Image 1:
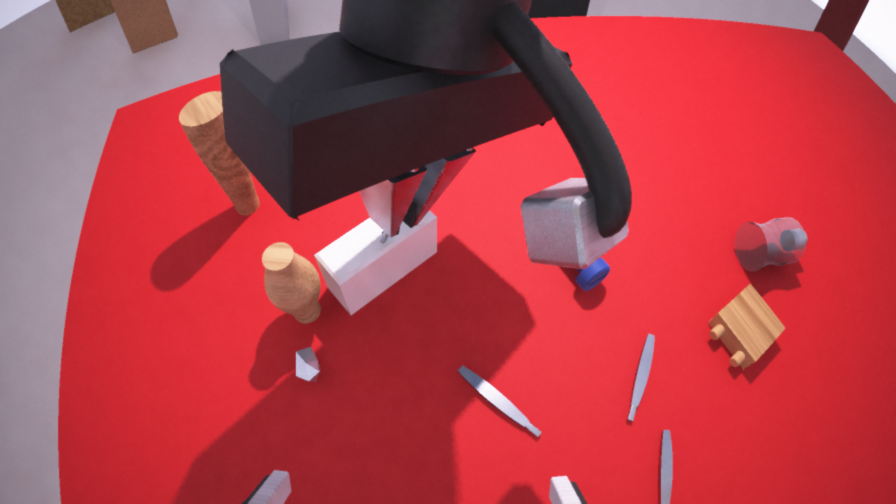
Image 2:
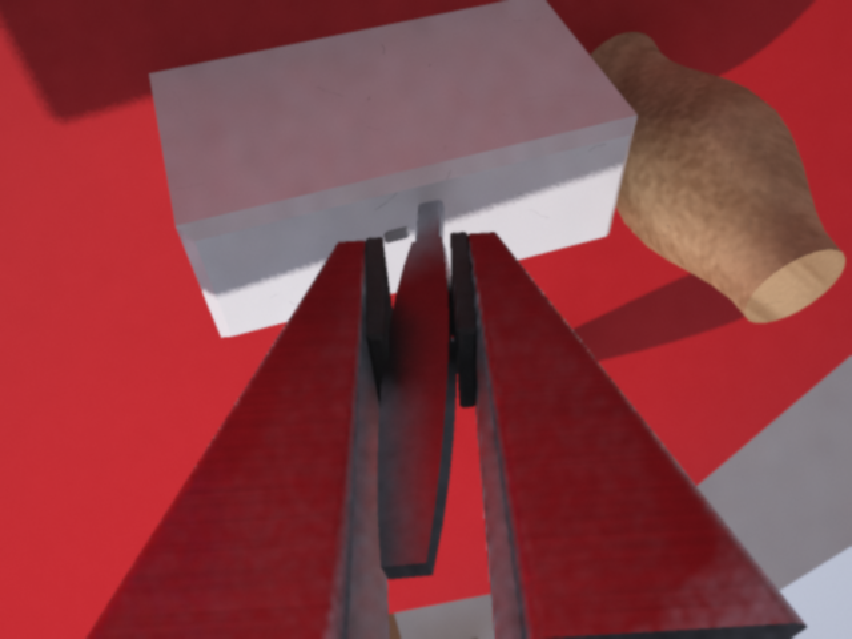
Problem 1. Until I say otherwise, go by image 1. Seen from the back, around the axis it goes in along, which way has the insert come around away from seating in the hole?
Counterclockwise

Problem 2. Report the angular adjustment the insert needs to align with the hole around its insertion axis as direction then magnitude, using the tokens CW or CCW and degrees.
CW 13

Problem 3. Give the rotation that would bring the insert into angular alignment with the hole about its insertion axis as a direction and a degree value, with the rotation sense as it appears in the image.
clockwise 13 deg

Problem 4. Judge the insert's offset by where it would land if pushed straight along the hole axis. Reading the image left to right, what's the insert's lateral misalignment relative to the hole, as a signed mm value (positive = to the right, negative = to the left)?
-1.9 mm

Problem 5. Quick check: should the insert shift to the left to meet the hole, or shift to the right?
It should shift to the right.

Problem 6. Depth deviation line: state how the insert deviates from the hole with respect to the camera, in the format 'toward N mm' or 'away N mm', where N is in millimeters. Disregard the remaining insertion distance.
toward 7.2 mm

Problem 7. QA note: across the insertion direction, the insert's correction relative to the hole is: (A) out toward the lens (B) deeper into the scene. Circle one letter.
B

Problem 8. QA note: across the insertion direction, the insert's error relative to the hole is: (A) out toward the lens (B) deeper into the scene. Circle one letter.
A

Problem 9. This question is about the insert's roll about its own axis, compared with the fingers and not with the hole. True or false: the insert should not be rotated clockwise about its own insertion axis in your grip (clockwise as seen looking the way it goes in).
False

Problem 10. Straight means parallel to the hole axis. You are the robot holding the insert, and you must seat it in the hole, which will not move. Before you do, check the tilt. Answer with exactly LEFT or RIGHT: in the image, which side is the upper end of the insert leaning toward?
RIGHT

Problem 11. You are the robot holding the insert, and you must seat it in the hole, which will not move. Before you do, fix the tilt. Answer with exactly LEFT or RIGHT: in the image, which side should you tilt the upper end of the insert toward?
LEFT

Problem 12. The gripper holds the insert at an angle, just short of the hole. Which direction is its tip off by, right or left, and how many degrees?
Left, 23 degrees
